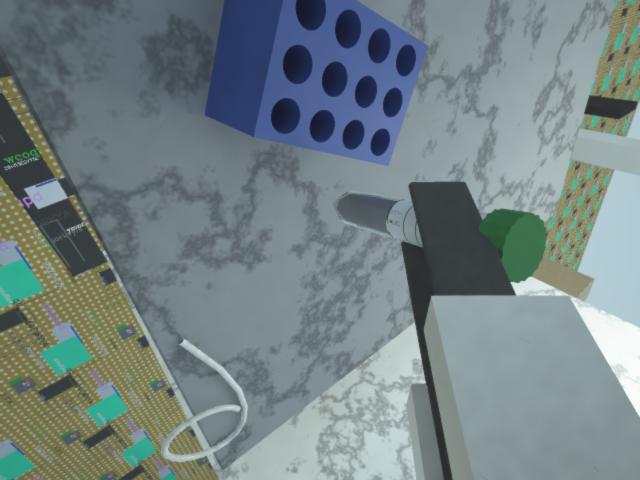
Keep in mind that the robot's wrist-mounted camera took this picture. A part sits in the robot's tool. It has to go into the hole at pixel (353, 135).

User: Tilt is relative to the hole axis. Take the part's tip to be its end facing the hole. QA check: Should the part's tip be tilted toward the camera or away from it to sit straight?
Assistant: The tip should be tilted 14° toward the camera.
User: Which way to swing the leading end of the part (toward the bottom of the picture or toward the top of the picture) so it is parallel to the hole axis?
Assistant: up
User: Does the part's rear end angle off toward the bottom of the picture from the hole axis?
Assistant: no
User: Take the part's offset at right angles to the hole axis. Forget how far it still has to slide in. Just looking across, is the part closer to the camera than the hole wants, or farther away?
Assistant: closer
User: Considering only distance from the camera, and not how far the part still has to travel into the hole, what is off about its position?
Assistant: It is too close to the camera
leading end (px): [336, 203]
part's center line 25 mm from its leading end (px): [360, 209]
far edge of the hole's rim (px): [362, 139]
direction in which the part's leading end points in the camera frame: [-0.50, -0.20, 0.84]
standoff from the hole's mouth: 25.2 mm
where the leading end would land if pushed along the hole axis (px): [310, 190]
